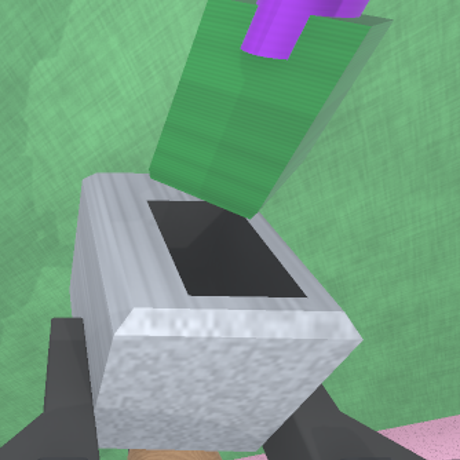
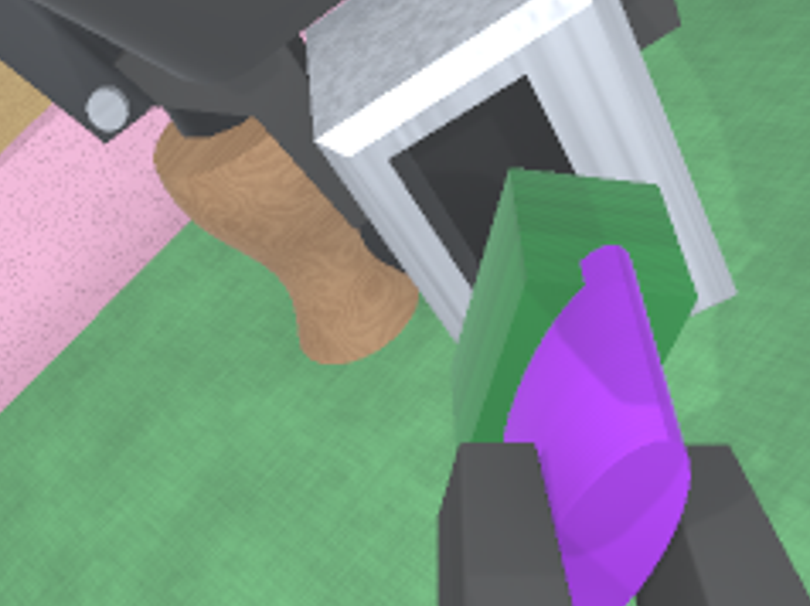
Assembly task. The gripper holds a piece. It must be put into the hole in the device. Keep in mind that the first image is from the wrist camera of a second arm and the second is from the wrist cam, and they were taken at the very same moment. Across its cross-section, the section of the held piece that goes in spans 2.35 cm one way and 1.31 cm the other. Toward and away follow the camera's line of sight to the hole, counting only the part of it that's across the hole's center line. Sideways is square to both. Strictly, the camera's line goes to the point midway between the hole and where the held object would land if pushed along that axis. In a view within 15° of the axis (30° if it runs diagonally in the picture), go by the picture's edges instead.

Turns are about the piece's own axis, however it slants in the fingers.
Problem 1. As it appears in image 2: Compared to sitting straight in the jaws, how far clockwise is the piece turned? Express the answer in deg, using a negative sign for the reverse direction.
3

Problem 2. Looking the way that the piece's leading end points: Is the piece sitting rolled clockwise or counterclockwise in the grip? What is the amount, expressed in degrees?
3 degrees clockwise

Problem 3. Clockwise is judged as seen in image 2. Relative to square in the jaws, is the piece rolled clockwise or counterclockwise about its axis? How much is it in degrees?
3 degrees clockwise
